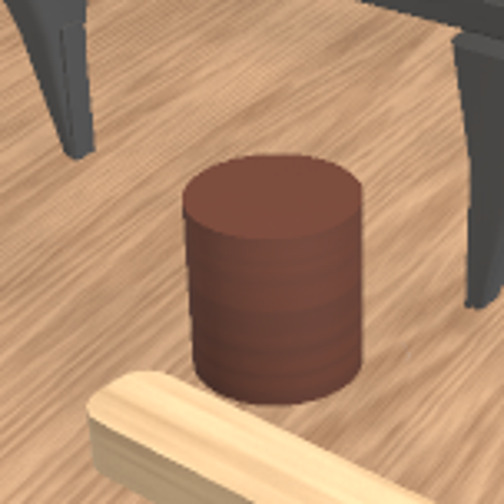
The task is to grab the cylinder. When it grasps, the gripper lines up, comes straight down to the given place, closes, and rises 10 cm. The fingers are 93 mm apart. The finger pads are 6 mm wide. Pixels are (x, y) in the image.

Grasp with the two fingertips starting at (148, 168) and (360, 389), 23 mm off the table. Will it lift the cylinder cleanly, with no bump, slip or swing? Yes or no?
Yes
